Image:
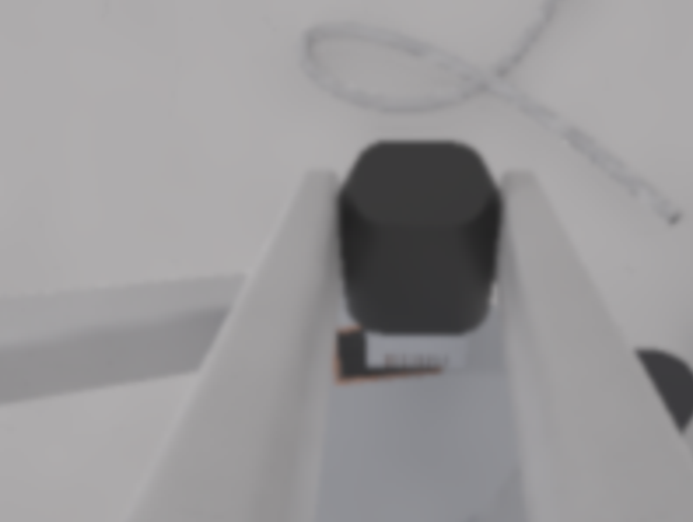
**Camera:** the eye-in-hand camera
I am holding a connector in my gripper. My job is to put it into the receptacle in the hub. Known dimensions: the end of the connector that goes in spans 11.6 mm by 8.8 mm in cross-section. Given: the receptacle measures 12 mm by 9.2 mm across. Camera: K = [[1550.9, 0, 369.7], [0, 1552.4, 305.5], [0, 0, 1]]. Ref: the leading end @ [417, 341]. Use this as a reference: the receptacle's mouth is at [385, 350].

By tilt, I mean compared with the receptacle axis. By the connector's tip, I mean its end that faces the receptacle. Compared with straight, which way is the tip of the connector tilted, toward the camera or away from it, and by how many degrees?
Away from the camera, 9°

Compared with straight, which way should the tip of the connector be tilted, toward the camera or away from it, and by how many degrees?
Toward the camera, 9°

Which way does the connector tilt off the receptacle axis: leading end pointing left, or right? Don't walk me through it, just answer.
Left

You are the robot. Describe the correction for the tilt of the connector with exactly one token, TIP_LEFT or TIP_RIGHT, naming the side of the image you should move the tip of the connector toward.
TIP_RIGHT

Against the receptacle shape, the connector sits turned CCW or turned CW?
CW
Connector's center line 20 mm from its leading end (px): [418, 270]
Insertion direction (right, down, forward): [0.09, 0.54, 0.84]
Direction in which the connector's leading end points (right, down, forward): [0.02, 0.41, 0.91]
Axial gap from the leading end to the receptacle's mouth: 1.1 mm
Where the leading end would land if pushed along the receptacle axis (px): [417, 346]
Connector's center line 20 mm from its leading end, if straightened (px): [405, 246]
